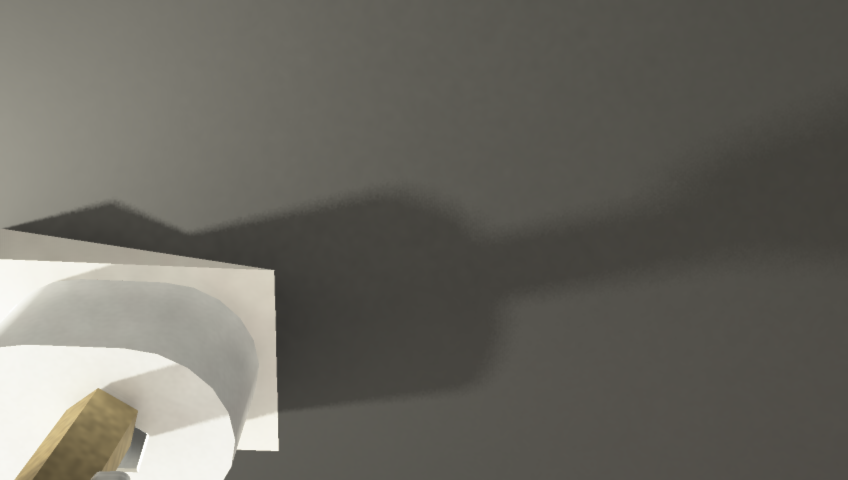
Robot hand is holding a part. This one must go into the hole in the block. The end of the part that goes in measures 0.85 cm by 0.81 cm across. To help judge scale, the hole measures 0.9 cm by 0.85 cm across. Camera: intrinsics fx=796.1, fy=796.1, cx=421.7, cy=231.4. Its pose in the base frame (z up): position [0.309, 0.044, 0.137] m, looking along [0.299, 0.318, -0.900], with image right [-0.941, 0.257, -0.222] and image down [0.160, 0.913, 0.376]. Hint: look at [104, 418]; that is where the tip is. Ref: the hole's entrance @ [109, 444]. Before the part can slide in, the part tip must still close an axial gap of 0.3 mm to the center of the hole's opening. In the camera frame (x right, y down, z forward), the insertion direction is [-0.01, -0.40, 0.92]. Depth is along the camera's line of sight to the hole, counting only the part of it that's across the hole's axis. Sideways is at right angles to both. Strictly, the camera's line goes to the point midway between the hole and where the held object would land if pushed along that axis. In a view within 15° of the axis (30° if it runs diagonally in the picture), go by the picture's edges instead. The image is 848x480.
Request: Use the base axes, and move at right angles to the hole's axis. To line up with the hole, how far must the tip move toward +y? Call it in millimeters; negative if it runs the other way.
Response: 3.8

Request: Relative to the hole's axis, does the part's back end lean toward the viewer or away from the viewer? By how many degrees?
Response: 0 degrees

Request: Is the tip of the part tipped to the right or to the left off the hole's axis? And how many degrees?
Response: 2 degrees right

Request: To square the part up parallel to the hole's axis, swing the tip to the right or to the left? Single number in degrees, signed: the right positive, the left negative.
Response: -2

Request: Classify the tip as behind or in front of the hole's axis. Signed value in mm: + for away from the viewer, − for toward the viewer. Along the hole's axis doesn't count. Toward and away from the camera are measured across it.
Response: -3.4

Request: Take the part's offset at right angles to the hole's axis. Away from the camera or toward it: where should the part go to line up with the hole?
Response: Away from it

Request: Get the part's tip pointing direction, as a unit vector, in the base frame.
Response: [0.20, -0.04, -0.98]

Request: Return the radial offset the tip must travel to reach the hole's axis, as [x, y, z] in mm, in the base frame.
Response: [1.2, 3.8, 0.0]

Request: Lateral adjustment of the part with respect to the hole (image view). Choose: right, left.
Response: Right

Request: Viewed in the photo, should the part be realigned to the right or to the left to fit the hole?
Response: Right

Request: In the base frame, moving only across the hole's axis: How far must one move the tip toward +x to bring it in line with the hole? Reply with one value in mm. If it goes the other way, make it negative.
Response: 1.2

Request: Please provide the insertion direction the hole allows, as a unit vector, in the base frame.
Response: [0.22, -0.07, -0.97]

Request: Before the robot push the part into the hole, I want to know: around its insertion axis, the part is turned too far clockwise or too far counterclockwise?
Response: Too far counterclockwise

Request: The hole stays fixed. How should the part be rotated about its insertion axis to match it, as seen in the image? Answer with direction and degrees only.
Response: clockwise 3 degrees

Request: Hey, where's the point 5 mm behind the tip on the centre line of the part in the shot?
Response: [87, 445]

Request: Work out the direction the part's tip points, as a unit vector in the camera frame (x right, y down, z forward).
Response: [0.02, -0.37, 0.93]

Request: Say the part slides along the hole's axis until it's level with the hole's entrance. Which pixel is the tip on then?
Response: [105, 417]
